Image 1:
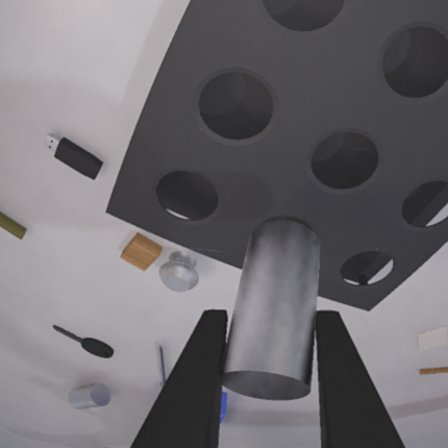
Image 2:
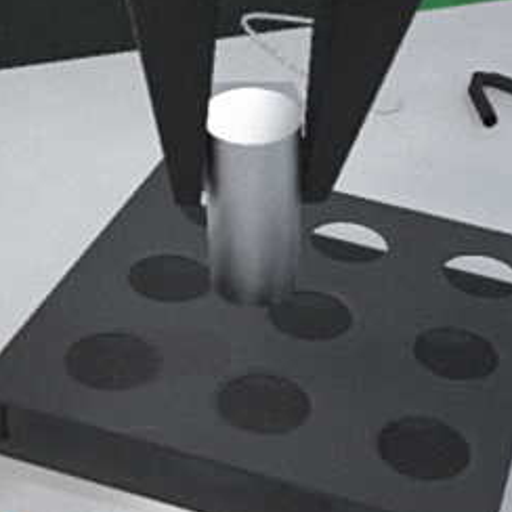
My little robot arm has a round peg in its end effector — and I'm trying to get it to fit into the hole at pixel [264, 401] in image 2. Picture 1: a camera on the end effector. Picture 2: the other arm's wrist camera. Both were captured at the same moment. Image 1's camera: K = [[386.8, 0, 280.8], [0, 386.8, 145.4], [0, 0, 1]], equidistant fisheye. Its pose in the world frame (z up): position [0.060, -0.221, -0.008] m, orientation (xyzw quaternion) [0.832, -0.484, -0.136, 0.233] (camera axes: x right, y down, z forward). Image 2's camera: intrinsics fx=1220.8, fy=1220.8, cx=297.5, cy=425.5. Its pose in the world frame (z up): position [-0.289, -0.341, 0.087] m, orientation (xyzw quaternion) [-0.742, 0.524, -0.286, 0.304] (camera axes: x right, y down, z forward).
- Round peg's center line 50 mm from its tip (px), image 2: (252, 117)
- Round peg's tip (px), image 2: (254, 278)
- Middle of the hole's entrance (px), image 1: (284, 239)
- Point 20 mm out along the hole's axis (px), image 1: (284, 275)
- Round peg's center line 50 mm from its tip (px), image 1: (264, 385)

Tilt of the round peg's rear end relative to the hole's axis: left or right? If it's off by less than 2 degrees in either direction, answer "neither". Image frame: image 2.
Left

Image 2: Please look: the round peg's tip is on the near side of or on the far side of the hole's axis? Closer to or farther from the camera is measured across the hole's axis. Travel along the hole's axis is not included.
Far side

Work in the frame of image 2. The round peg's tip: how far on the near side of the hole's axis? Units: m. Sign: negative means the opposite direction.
-0.0216
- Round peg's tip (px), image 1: (284, 244)
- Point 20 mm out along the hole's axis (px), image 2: (271, 342)
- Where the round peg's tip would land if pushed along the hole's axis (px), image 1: (284, 198)

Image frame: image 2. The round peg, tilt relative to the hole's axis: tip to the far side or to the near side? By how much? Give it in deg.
Far side, 6 degrees
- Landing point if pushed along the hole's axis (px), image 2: (247, 350)

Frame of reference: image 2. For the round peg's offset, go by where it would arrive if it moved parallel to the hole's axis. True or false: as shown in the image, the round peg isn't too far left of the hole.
False

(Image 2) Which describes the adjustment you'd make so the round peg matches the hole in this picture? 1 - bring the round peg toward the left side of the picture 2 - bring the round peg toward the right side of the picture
2

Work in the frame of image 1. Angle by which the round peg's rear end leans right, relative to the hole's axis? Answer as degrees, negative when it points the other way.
-6

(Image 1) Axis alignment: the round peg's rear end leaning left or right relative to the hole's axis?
Left

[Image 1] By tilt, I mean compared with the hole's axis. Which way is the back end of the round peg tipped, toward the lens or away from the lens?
Away from the lens

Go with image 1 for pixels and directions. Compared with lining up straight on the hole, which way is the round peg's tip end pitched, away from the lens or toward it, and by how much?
Toward the lens, 4°
